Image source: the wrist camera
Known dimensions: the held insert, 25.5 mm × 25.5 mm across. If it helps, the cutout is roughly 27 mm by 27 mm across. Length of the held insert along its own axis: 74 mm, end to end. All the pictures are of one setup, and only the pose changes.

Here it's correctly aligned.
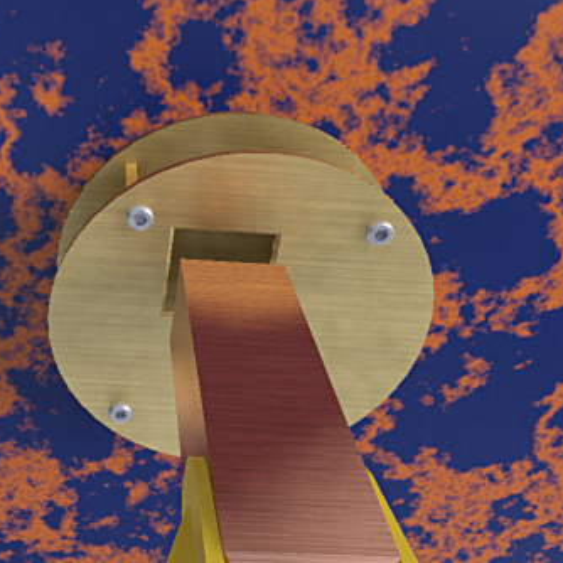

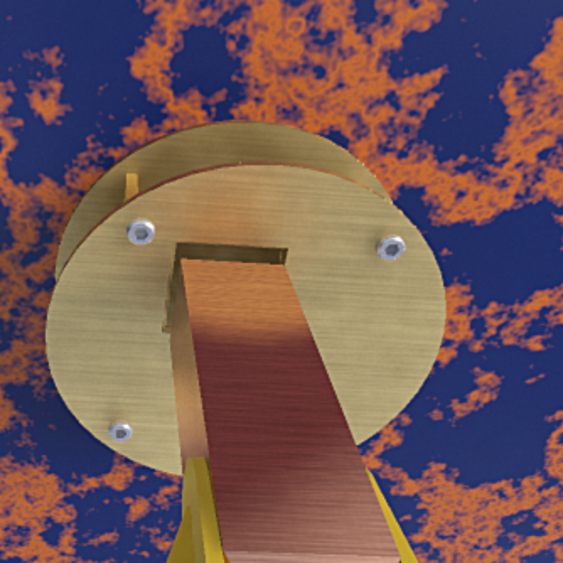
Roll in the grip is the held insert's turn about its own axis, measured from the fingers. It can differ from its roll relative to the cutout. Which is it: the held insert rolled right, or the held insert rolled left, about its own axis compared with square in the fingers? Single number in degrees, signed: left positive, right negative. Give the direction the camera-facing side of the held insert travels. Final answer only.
0.0
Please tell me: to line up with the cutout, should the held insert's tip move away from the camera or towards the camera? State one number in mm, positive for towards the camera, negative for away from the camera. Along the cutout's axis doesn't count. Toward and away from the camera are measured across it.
0.1
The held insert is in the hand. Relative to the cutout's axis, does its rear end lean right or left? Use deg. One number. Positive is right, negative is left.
0.0
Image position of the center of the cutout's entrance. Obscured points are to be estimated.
[222, 292]
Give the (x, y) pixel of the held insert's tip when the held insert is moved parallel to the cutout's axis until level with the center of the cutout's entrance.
[222, 292]

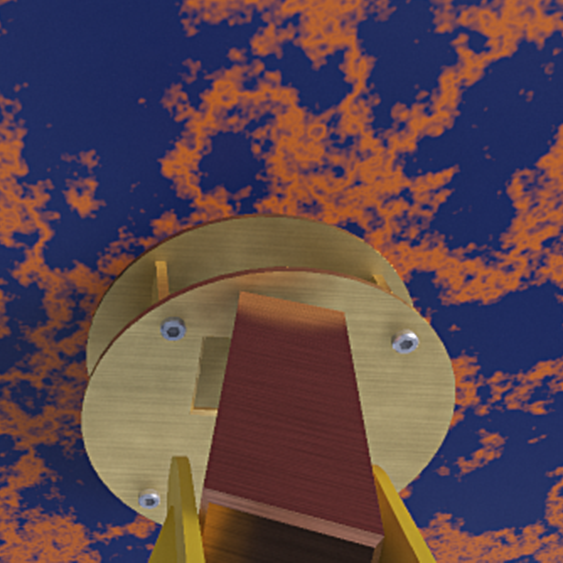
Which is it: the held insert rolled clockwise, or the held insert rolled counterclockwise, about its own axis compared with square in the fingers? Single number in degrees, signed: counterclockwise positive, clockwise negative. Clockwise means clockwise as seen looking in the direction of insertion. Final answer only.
-1.7
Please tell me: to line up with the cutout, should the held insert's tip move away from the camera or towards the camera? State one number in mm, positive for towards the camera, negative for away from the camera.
-15.2
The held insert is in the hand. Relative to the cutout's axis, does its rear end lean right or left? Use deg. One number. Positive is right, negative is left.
-10.0
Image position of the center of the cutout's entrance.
[247, 379]
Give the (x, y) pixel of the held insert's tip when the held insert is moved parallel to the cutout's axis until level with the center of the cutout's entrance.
[278, 328]

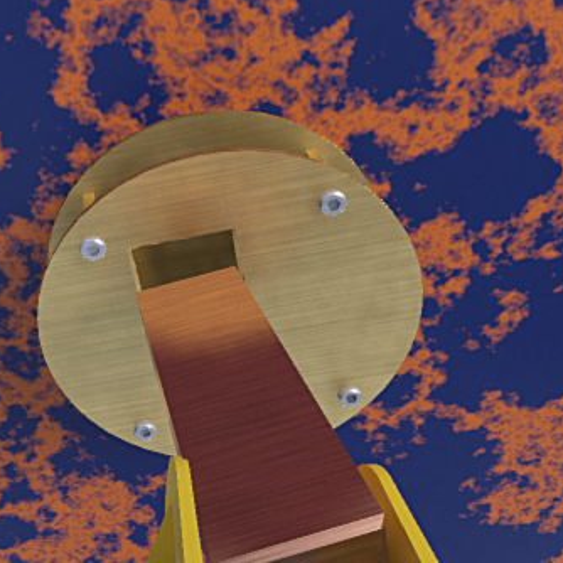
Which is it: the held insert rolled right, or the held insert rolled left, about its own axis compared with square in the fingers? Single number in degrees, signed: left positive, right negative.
16.6
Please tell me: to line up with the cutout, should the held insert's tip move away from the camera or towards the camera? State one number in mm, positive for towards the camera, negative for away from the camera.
2.4
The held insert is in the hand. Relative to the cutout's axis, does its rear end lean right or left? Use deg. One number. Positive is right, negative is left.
8.4
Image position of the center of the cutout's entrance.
[190, 283]
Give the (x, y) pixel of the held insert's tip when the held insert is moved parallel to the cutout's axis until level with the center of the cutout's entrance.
[188, 290]

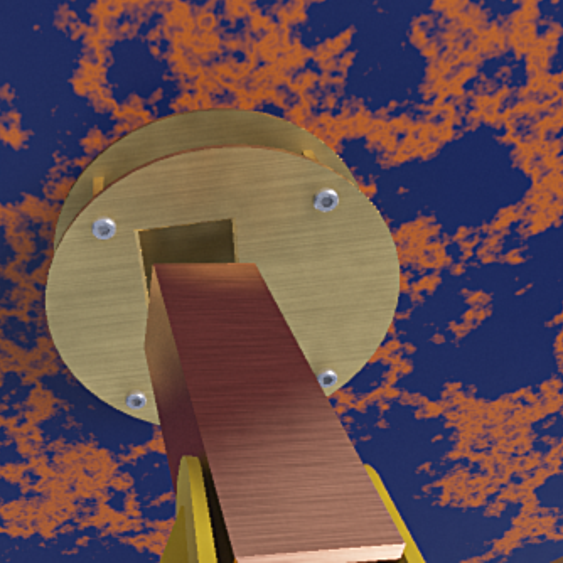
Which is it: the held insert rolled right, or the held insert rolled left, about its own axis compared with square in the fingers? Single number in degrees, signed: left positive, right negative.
0.1
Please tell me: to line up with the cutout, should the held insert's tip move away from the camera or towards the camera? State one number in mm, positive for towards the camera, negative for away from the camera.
-6.9
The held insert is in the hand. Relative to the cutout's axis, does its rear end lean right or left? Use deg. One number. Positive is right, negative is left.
6.6
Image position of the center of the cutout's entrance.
[189, 265]
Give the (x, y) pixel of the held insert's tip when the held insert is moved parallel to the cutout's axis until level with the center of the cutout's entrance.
[187, 246]

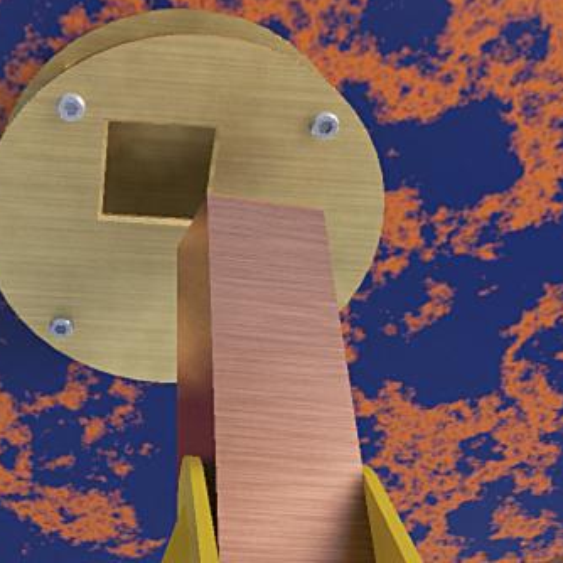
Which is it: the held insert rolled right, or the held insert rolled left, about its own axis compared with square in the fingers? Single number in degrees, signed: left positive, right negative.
-6.4
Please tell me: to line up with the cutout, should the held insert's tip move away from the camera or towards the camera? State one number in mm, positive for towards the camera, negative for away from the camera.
6.3
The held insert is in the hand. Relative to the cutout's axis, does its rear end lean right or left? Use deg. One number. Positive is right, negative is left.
-9.6
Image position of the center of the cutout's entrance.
[157, 174]
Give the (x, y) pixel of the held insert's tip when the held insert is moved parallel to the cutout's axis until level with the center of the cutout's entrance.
[230, 181]
